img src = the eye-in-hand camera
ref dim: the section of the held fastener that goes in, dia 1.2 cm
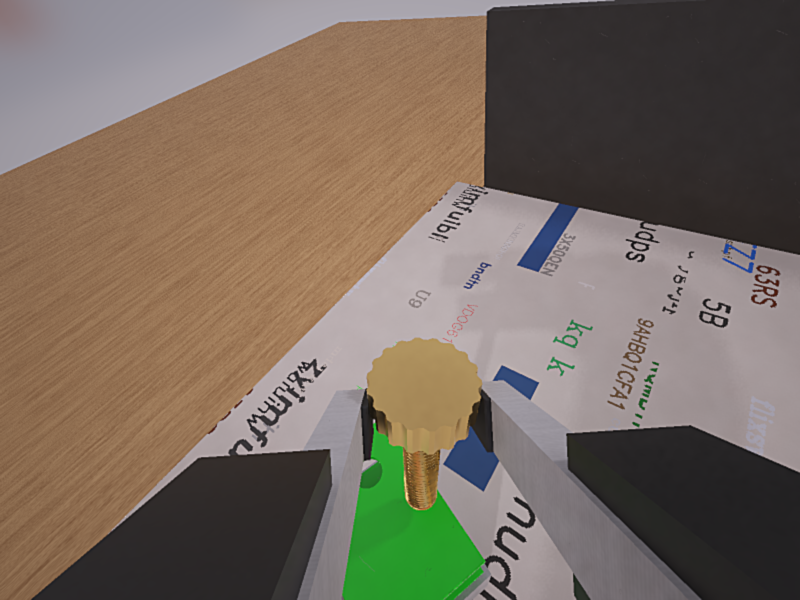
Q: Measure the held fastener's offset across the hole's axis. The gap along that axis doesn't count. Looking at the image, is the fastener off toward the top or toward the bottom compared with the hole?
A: It's off toward the bottom of the image.
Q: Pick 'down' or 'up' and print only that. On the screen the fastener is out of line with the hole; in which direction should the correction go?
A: up
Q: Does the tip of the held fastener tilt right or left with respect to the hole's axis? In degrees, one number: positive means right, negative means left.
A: -8
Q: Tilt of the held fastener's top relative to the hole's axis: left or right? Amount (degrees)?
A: 8° right
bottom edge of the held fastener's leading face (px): (421, 510)
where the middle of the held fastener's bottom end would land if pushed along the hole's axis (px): (423, 499)
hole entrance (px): (367, 472)
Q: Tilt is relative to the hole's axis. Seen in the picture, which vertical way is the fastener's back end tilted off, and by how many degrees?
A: Up, 9°
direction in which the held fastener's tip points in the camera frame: [0.03, 0.77, 0.63]
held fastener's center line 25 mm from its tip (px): (421, 461)
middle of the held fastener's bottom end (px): (420, 493)
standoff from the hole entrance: 9.1 mm
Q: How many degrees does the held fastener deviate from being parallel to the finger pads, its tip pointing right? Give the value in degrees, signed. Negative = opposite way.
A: 0
